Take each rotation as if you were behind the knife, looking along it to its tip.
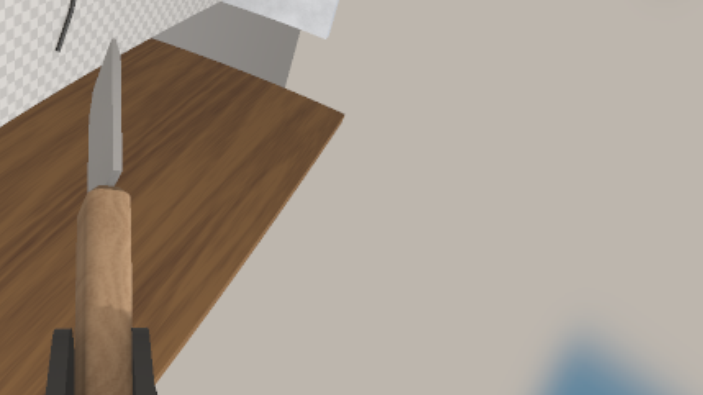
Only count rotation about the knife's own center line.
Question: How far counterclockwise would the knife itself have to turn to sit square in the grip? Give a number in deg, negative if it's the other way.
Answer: 14
